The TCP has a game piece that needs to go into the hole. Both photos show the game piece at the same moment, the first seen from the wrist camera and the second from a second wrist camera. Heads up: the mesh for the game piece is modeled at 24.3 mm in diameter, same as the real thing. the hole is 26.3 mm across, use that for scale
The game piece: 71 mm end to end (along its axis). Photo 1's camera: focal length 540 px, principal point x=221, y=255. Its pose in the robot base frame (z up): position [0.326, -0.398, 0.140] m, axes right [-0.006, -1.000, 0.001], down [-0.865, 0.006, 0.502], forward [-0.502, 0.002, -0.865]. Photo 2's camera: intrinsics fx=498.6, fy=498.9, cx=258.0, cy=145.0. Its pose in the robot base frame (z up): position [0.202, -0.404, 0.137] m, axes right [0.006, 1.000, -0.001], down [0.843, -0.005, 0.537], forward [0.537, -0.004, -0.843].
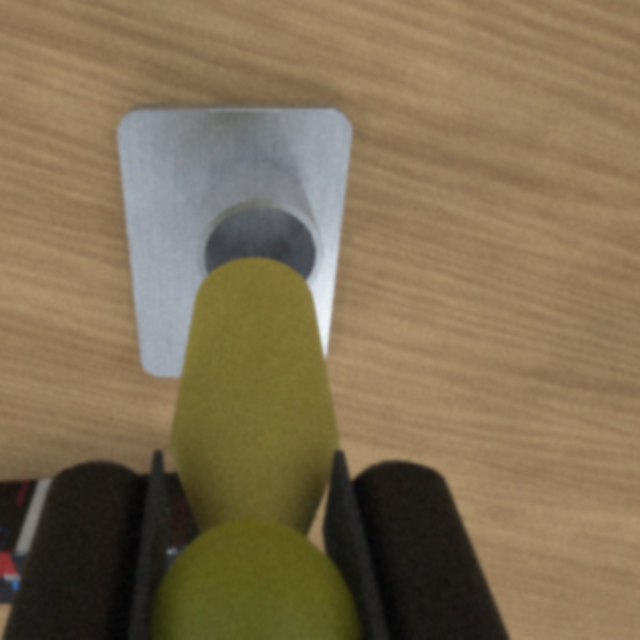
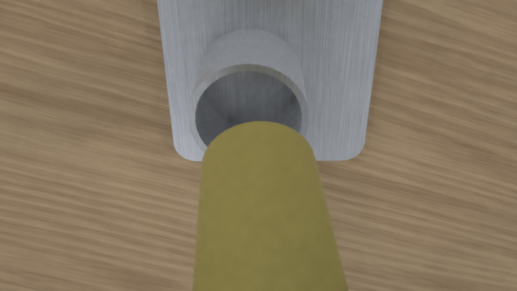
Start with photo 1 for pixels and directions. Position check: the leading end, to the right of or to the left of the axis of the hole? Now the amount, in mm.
left, 2.5 mm
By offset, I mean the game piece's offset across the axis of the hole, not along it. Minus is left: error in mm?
-2.5 mm
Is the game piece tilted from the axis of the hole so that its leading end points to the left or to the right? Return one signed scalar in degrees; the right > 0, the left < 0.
3
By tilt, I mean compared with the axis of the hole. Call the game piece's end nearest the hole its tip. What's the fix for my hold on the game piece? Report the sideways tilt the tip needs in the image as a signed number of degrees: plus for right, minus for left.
-3°
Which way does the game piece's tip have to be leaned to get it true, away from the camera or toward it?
Toward
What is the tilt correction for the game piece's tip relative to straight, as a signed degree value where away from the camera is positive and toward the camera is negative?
-3°
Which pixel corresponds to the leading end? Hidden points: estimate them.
x=254, y=309
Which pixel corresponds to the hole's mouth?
x=259, y=257
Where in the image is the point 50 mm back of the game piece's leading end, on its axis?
x=253, y=540
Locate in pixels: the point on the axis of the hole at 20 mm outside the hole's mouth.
x=266, y=307
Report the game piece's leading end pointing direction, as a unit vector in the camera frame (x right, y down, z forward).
[0.05, -0.47, 0.88]
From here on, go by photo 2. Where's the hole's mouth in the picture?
x=248, y=120
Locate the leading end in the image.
x=258, y=168
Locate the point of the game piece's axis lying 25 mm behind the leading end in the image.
x=266, y=258
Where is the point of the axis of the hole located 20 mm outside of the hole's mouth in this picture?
x=246, y=167
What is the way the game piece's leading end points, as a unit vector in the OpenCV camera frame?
[-0.05, -0.57, 0.82]
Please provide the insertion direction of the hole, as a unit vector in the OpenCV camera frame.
[0.00, -0.54, 0.84]
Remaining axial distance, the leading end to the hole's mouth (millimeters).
20.5 mm
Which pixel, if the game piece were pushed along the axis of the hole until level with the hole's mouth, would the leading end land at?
x=258, y=120
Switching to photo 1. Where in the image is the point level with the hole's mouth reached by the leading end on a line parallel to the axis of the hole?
x=249, y=257
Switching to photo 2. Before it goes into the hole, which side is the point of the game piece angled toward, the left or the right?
It's angled toward the left.
